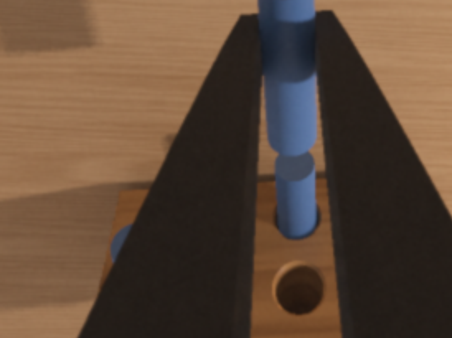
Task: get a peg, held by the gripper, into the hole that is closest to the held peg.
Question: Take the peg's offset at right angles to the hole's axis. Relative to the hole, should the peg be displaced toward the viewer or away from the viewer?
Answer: Toward the viewer
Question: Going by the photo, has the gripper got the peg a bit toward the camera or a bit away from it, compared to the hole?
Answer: A bit away from the camera, 1 mm.
